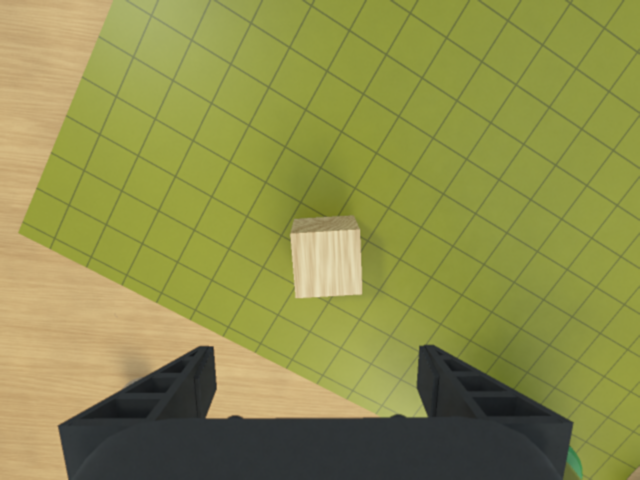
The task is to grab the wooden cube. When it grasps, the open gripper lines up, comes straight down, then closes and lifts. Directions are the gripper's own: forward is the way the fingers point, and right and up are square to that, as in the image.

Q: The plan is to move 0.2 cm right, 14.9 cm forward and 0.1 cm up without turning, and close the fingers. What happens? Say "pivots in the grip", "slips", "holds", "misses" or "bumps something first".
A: holds

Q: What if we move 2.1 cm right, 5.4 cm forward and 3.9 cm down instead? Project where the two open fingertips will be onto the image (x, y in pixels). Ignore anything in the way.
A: (289, 375) and (429, 375)

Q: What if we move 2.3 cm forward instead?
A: (229, 334) and (403, 334)
